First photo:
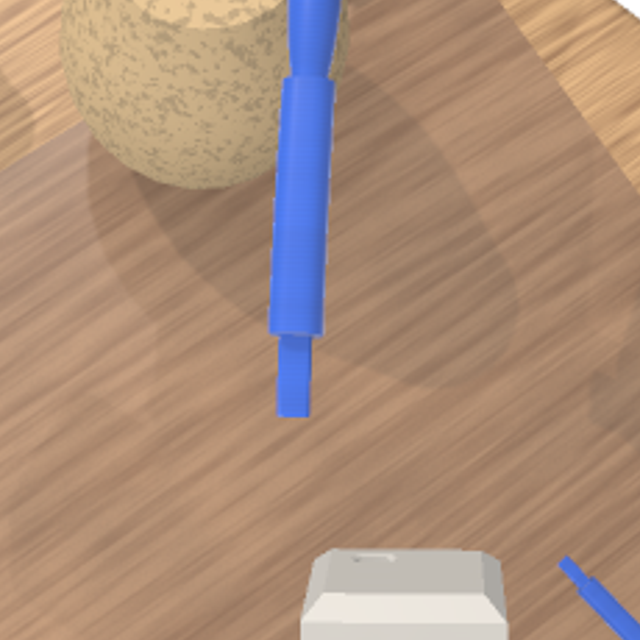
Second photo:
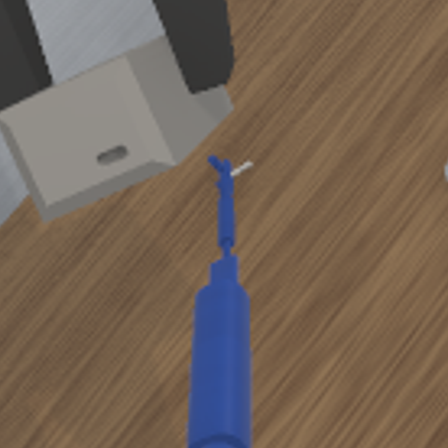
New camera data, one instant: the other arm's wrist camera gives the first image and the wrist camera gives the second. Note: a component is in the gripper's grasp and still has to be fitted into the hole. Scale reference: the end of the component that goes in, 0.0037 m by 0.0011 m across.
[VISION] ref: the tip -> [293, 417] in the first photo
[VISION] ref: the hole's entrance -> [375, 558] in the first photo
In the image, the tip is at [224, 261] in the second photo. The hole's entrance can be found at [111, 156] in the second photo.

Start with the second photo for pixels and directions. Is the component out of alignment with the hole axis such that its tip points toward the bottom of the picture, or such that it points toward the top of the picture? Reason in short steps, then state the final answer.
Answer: Tip at [224, 261]
30 mm back along its center line: [219, 410]
If it were straight, that would be at [180, 332]
The difference has a component of 81.6 px toward the bottom of the picture
At about 9.27 px/mm, that's 81.6 / 9.27 = 8.8 mm
Its back end leans asin(8.8 / 30) = 17° that way, so its tip points toward the top of the picture
So: Up
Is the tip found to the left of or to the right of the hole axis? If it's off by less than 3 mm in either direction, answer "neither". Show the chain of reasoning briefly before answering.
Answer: Tip at [224, 261], hole at [111, 156]
Gap along the axis ≈ 9.9 mm
Pushed straight in, it lands at [235, 243]
Its miss has a component of 122.1 px right
Scale that way ≈ 7.82 px/mm
Offset = 122.1 / 7.82 = 15.6 mm
So: Right
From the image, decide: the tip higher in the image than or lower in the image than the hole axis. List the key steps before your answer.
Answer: Tip at [224, 261], hole at [111, 156]
Gap along the axis ≈ 9.9 mm
Pushed straight in, it lands at [235, 243]
Its miss has a component of 83.5 px toward the bottom of the picture
Scale that way ≈ 7.77 px/mm
Offset = 83.5 / 7.77 = 10.7 mm
So: Lower
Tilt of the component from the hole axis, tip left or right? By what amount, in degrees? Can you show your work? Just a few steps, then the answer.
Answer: Tip at [224, 261]
30 mm back along its center line: [219, 410]
If it were straight, that would be at [180, 332]
The difference has a component of 34.2 px right
At about 9.74 px/mm, that's 34.2 / 9.74 = 3.5 mm
Its back end leans asin(3.5 / 30) = 7° that way, so its tip points left
So: 7° left
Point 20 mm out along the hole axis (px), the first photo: [373, 366]
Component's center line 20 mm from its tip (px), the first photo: [300, 237]
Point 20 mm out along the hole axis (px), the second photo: [73, 186]
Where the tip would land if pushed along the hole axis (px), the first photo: [295, 501]
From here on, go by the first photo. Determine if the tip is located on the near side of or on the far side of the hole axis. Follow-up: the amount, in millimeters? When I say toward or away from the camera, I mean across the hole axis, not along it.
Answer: 17.0 mm to the far side
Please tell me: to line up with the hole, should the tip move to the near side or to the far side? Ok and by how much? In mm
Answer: 17.0 mm to the near side
